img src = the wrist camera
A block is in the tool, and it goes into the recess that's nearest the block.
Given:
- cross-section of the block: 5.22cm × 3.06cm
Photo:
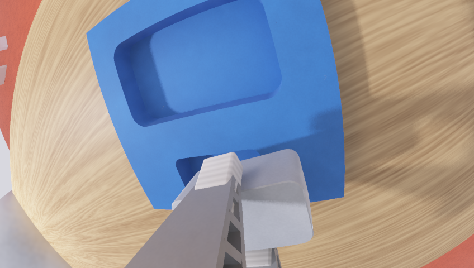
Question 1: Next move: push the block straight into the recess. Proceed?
Not yet. Tilt the block's rear end 4° to the far side, pivoting on its leading end. Twist it 6° clockwise, as seen from its rear end. Move the block 17 mm left and 13 mm to the far side. Then guide it straight in.
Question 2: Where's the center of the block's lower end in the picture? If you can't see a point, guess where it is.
(250, 188)
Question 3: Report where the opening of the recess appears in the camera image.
(220, 177)
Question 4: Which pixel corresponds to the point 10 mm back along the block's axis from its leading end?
(247, 200)
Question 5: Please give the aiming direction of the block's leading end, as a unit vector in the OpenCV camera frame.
[0.21, -0.31, 0.92]
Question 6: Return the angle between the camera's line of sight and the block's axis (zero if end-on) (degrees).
35
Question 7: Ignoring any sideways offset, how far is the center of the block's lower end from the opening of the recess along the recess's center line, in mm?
15 mm
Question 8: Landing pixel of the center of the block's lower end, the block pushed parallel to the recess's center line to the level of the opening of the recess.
(254, 171)
